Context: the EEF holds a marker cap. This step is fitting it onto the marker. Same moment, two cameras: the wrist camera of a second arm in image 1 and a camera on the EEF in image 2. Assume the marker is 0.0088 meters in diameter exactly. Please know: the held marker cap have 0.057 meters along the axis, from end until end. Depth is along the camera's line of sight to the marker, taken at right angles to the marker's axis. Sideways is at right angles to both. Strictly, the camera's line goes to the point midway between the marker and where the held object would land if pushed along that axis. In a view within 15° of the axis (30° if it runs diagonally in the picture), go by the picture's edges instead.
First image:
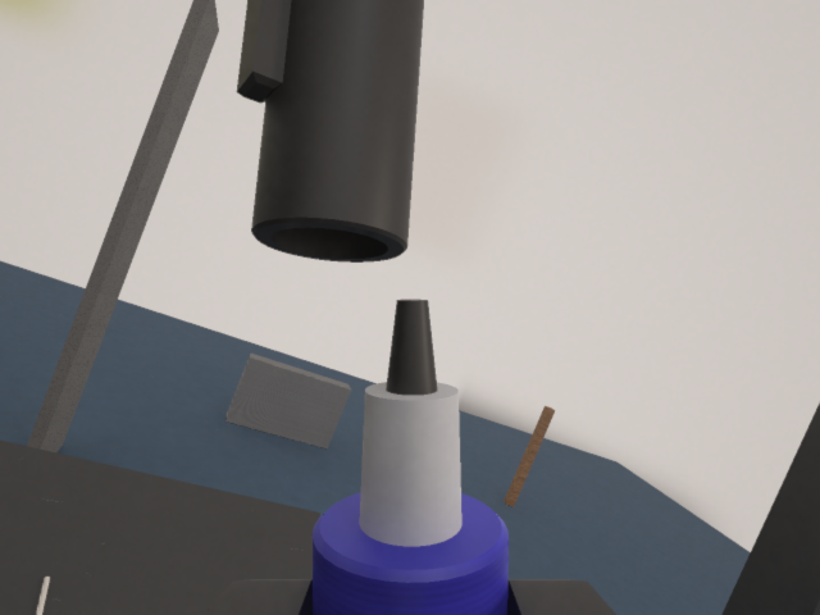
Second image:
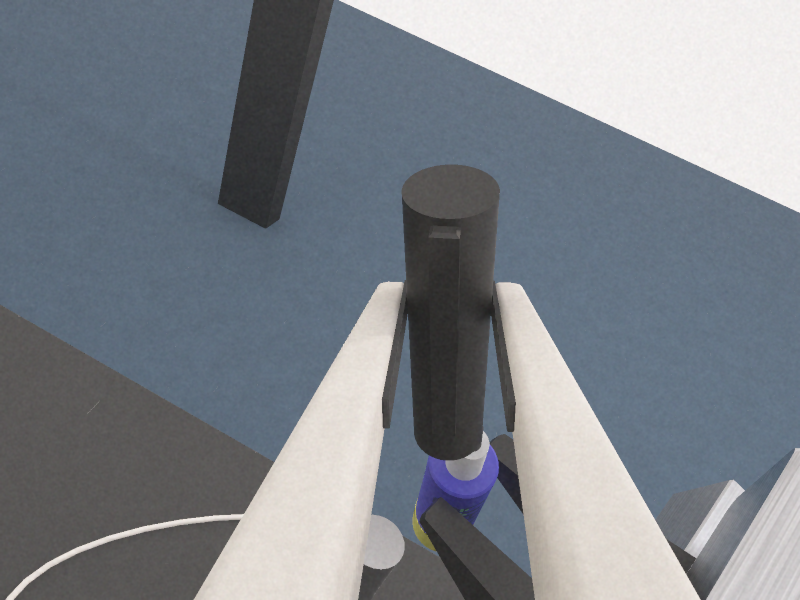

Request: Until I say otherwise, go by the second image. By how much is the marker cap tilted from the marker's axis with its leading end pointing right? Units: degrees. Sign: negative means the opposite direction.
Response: 10

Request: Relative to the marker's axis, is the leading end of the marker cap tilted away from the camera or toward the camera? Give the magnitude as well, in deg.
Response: toward, 8°

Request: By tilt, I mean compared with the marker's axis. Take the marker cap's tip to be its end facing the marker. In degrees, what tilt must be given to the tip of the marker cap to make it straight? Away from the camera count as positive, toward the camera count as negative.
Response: +8°

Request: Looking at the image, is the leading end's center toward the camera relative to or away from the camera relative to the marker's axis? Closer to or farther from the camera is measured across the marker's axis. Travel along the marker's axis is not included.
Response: toward
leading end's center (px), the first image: [330, 244]
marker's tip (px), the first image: [412, 300]
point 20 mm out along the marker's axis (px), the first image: [414, 57]
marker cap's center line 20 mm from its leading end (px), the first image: [348, 39]
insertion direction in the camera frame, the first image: [-0.01, 1.00, 0.06]
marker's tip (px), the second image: [477, 427]
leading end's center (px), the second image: [447, 432]
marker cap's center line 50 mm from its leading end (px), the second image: [450, 232]
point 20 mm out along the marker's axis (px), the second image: [494, 381]
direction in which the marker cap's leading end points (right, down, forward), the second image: [0.05, 0.73, 0.68]
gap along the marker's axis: 4.7 mm
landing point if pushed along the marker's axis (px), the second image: [445, 441]
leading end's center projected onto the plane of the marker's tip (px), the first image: [330, 297]
